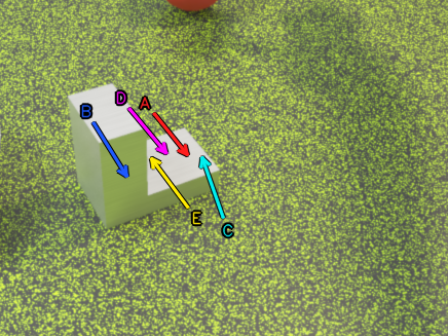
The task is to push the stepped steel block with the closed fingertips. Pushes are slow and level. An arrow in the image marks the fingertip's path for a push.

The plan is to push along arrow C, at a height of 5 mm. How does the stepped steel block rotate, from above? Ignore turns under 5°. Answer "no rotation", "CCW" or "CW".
CCW
